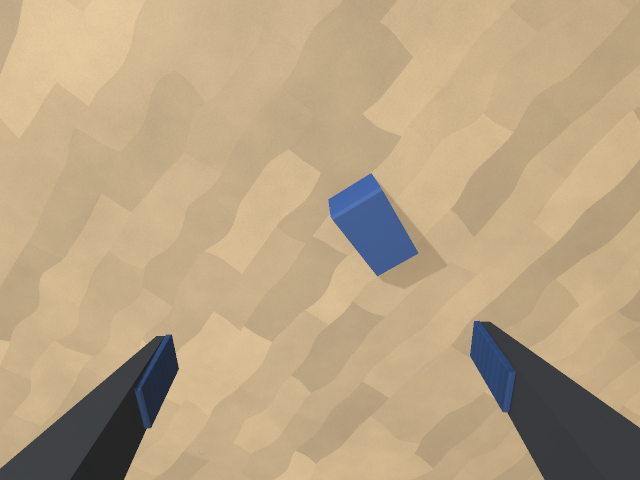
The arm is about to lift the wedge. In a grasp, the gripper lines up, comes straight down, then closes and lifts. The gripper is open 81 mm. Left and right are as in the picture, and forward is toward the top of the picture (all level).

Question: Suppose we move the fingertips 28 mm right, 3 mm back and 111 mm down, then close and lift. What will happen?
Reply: It's held firmly, and lifts cleanly.

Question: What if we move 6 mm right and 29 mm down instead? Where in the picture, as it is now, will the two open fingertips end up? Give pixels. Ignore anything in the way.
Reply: (219, 297) and (457, 287)
